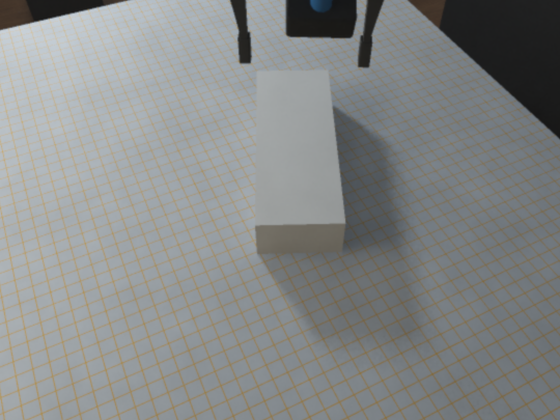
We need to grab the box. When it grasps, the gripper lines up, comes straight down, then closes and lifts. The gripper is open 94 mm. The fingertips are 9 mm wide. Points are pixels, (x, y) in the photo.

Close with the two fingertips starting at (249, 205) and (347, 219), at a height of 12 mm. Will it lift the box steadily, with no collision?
Yes.
